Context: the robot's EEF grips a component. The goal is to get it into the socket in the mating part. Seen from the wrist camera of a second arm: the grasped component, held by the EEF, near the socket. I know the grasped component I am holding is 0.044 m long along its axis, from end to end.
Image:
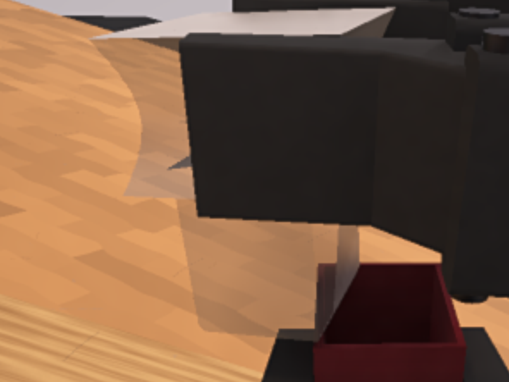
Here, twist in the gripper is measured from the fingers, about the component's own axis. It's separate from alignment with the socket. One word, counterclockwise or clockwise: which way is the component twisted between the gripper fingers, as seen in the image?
clockwise

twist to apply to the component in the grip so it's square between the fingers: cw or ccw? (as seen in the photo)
ccw

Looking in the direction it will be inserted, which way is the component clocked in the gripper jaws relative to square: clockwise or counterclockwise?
Clockwise

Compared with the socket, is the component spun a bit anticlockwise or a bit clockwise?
clockwise

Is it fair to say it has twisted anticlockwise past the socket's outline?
No

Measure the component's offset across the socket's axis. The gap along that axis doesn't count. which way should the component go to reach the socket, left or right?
right

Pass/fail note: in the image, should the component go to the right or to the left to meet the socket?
To the right

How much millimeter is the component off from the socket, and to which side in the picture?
17.7 mm to the left

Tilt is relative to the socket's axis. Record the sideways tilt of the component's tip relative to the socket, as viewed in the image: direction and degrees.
Right, 2°

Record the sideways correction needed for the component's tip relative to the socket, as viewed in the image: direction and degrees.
Left, 2°

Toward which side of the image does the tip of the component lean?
Right
